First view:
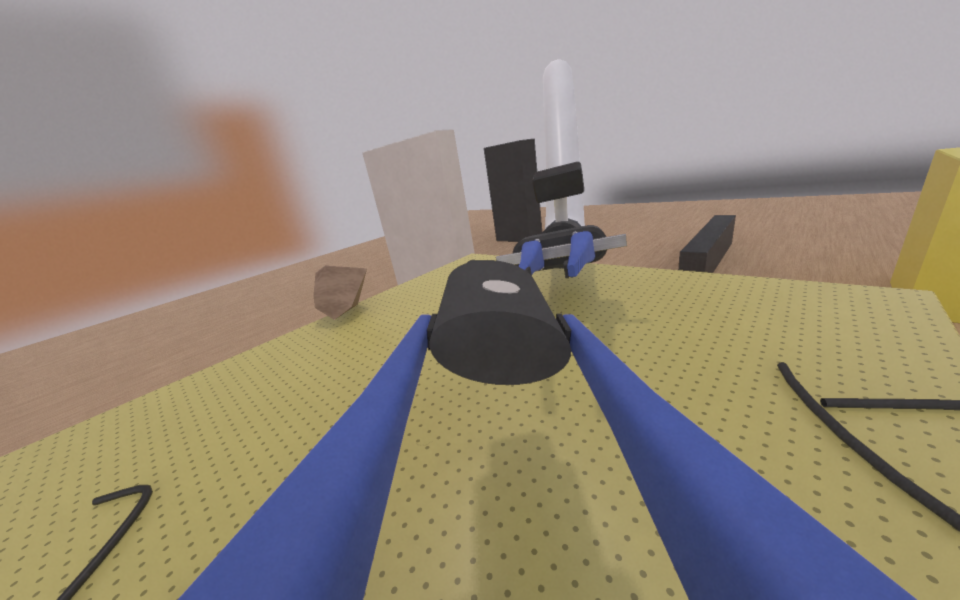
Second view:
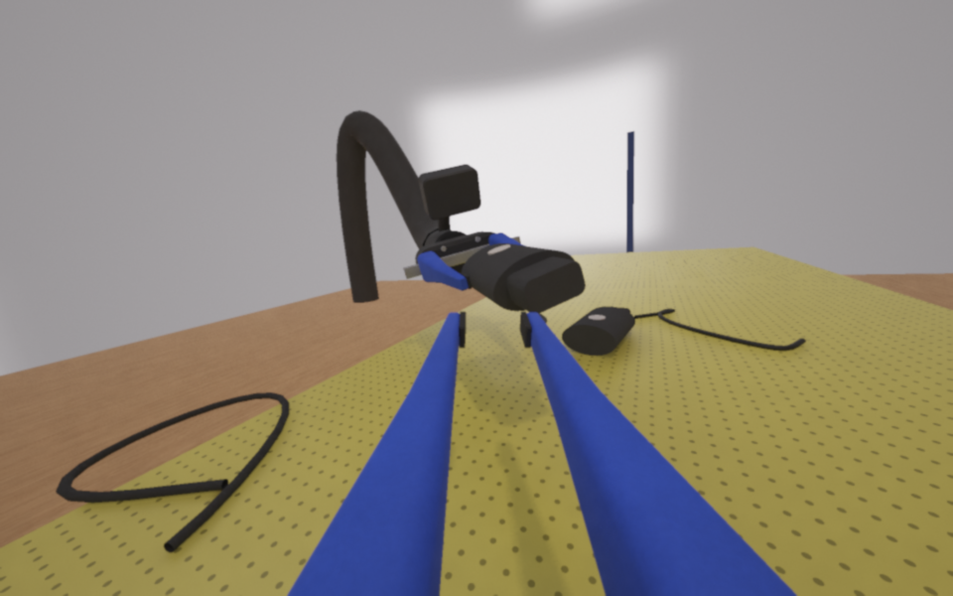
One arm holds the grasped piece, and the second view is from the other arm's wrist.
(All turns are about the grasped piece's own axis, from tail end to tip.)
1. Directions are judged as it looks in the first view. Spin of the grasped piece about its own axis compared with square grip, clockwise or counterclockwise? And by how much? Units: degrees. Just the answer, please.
clockwise, 6 deg
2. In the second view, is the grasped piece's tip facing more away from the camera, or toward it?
toward
